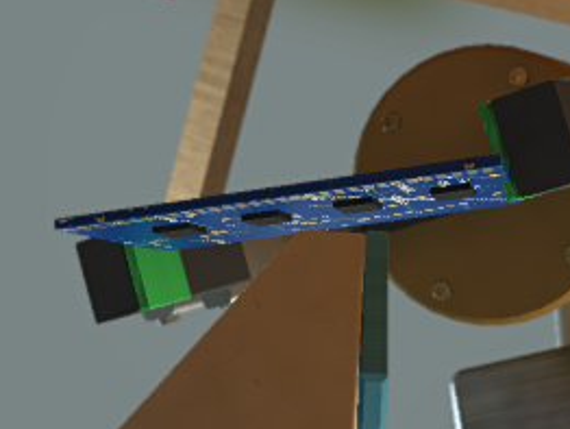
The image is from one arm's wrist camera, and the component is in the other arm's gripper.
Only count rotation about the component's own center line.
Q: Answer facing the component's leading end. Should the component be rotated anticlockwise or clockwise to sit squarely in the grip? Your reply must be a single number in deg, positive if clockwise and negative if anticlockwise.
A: -7
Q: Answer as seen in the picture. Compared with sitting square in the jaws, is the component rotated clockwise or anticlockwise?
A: Clockwise
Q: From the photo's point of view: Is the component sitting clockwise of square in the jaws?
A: Yes
